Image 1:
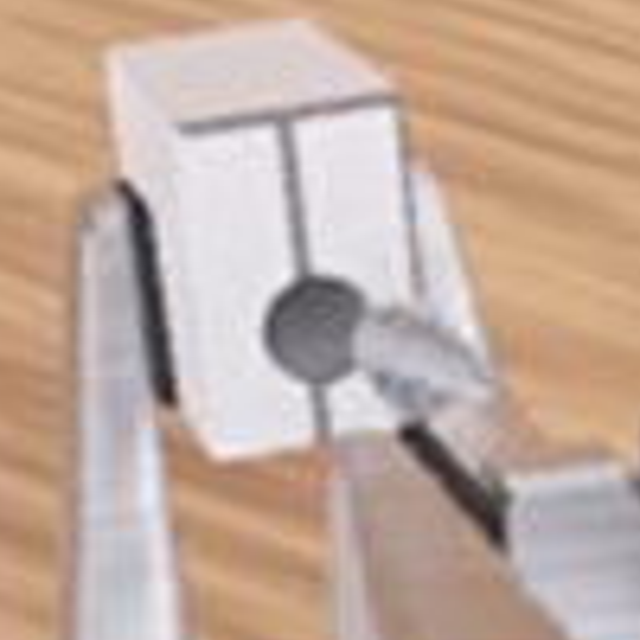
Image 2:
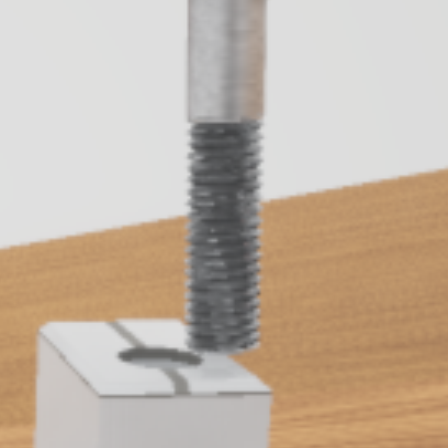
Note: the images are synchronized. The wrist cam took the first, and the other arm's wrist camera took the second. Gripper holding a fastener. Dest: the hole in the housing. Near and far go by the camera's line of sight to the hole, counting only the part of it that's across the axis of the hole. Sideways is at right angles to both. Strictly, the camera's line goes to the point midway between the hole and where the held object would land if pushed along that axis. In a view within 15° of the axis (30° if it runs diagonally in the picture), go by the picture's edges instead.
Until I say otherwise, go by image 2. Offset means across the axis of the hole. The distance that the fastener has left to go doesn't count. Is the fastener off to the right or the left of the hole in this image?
The right
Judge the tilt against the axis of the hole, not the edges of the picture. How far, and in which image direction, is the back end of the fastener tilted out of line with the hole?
3° to the left
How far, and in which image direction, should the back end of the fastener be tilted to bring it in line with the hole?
3° to the right
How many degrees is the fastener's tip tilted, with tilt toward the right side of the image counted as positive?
3°
